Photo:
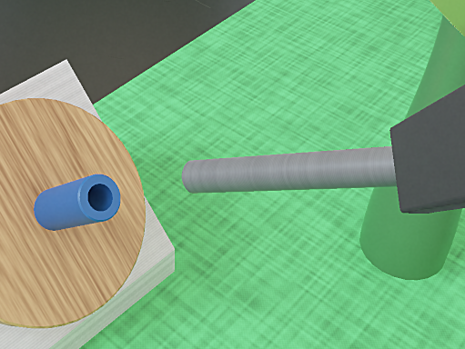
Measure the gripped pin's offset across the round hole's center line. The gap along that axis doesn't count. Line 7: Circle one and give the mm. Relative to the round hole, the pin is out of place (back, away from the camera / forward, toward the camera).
Back, away from the camera, 1 mm
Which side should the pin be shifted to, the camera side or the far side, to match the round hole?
The camera side, 1 mm.
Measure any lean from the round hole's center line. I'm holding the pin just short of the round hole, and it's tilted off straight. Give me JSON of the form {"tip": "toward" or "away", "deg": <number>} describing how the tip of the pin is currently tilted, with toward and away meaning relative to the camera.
{"tip": "toward", "deg": 17}
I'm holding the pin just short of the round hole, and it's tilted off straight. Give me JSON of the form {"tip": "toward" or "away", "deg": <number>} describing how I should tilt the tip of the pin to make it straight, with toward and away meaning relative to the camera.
{"tip": "away", "deg": 17}
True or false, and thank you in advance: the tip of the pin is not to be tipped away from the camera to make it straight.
False
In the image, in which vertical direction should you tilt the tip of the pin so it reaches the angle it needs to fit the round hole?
Down
